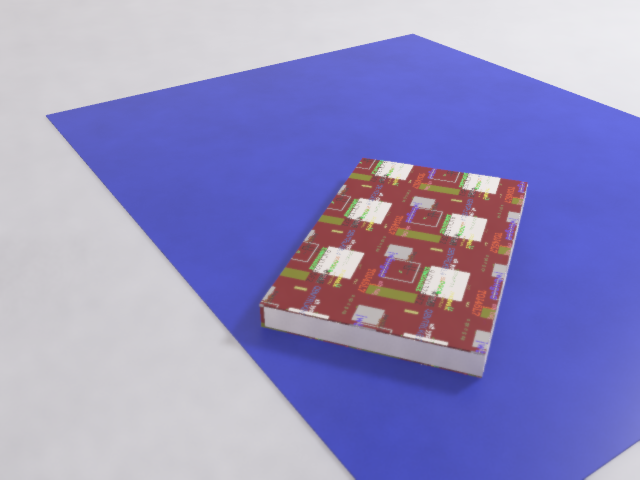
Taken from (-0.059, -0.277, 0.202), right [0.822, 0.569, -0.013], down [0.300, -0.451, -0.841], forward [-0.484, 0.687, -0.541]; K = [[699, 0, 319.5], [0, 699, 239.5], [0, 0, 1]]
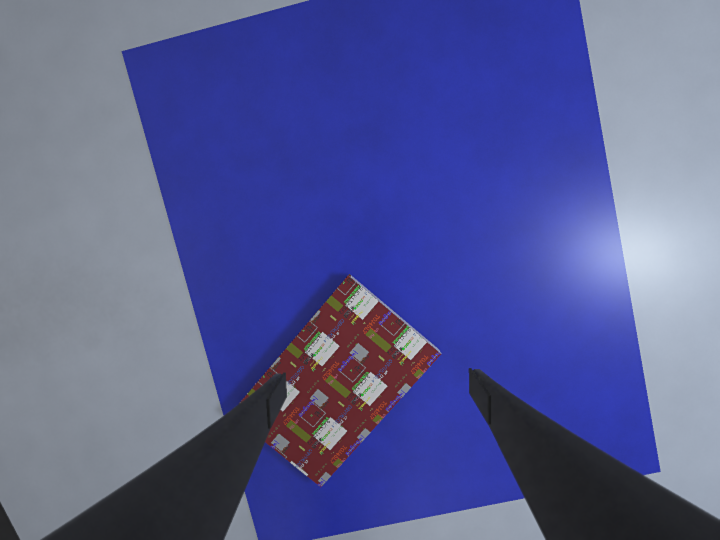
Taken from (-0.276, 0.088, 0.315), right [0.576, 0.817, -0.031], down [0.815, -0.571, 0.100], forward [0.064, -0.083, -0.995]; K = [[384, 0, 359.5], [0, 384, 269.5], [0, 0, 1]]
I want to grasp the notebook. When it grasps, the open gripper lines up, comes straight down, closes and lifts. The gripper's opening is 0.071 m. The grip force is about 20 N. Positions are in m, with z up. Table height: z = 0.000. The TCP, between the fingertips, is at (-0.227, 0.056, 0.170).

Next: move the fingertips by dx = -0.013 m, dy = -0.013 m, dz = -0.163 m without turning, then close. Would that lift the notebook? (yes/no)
no
